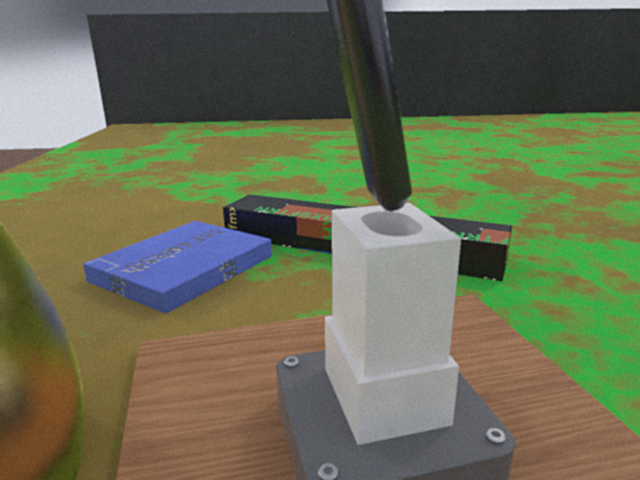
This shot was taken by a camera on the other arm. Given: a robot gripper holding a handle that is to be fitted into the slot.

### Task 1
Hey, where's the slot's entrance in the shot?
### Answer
x=390, y=223

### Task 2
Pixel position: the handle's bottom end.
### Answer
x=391, y=202

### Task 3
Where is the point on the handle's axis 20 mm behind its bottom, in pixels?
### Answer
x=377, y=128

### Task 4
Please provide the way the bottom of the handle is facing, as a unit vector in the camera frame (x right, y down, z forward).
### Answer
[0.24, 0.81, 0.54]

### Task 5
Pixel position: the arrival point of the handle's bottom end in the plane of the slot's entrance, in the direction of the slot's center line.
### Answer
x=390, y=227

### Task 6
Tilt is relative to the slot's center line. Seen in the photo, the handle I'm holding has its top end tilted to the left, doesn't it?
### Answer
Yes

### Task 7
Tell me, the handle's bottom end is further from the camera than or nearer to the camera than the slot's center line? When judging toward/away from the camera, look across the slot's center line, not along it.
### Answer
Nearer

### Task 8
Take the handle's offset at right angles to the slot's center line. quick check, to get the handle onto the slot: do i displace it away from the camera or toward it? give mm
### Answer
away from the camera, 3.3 mm

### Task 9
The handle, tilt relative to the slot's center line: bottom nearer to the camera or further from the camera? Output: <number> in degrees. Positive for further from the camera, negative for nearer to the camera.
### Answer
14

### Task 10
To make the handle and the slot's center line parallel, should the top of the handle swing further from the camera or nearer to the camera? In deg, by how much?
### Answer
14° further

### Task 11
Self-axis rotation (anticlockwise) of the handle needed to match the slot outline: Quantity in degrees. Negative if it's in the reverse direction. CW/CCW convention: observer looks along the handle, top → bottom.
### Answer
3

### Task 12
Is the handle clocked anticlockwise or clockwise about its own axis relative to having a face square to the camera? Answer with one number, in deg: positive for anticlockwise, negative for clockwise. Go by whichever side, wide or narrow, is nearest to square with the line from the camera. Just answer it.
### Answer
15
